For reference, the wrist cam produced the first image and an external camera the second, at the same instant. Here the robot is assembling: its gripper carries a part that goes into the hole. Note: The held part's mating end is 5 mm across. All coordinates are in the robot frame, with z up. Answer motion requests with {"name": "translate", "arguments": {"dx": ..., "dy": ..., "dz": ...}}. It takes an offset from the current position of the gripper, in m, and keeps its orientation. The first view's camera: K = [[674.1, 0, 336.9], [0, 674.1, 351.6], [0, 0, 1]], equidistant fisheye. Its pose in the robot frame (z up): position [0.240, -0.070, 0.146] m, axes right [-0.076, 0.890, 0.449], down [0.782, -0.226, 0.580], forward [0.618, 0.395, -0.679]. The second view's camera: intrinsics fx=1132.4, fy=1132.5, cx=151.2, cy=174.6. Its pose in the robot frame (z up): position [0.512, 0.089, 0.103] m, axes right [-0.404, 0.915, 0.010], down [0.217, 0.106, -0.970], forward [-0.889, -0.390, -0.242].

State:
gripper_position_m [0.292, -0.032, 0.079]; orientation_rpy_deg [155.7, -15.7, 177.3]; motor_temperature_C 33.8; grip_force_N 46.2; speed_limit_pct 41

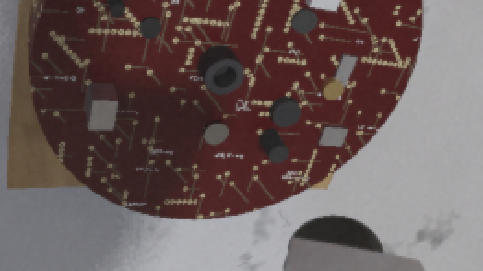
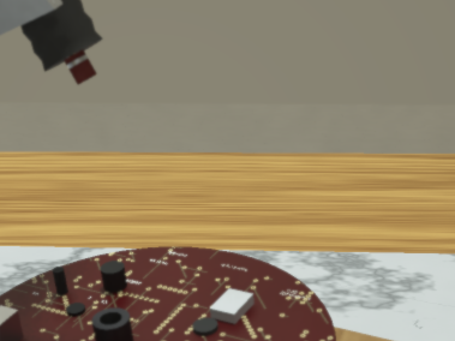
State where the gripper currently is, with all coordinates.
[0.292, -0.032, 0.079]
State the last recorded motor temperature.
33.8 C
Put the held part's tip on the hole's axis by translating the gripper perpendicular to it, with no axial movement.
{"name": "translate", "arguments": {"dx": 0.005, "dy": -0.002, "dz": -0.001}}
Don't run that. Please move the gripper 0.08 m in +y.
{"name": "translate", "arguments": {"dx": 0.000, "dy": 0.080, "dz": 0.000}}
